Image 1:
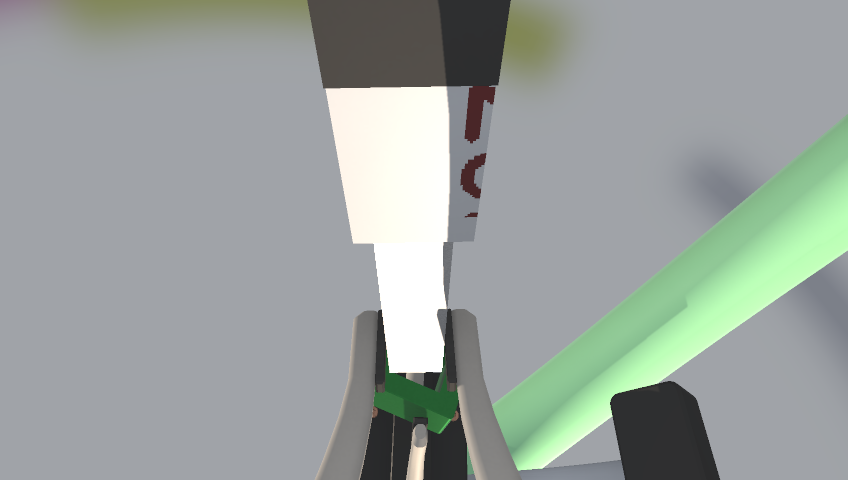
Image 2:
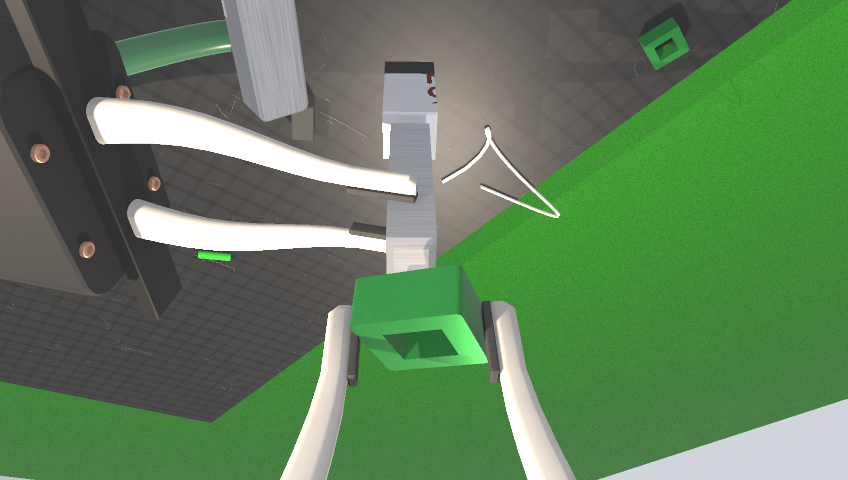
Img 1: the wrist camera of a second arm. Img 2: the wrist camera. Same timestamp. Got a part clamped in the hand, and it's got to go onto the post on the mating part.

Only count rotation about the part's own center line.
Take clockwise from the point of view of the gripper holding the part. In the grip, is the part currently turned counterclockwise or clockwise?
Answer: counterclockwise

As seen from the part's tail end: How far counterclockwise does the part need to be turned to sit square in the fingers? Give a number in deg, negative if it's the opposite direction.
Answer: -18
